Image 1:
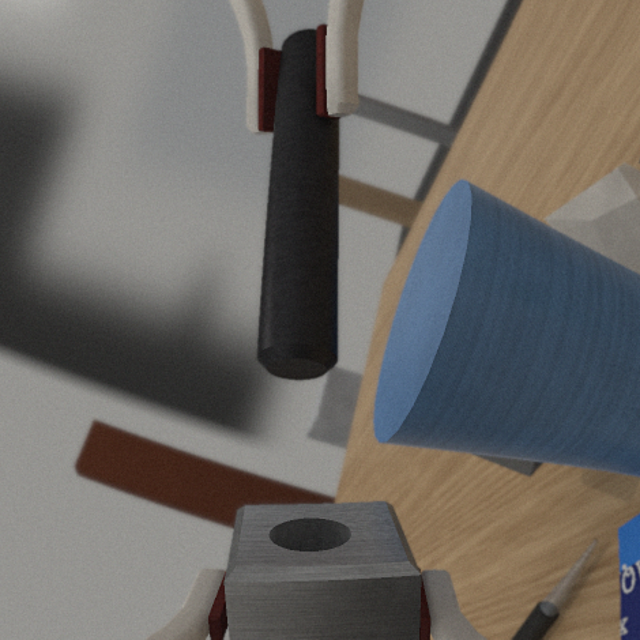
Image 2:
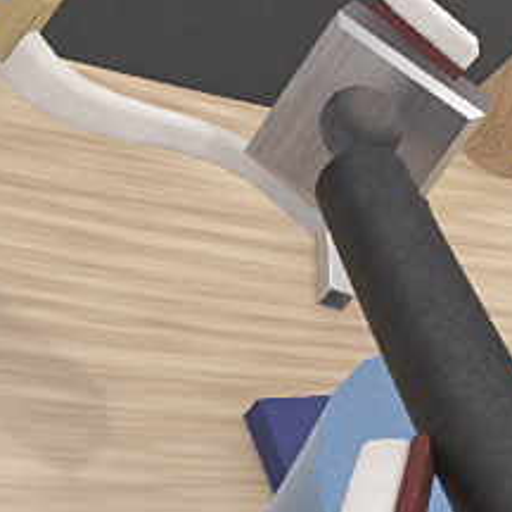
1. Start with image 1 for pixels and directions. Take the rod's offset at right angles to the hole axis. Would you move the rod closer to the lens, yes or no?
Yes
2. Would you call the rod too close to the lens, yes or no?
No
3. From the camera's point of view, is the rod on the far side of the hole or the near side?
The far side
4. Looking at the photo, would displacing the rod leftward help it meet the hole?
No
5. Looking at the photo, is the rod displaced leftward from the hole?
Yes
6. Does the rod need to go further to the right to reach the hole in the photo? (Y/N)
Y
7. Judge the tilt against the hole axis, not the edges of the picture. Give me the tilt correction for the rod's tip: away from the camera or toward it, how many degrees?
Away from the camera, 32°
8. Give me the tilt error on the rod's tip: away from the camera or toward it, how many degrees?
Toward the camera, 32°
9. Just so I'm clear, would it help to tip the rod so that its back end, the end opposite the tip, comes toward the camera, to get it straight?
Yes
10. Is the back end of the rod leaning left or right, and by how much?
Right, 3°
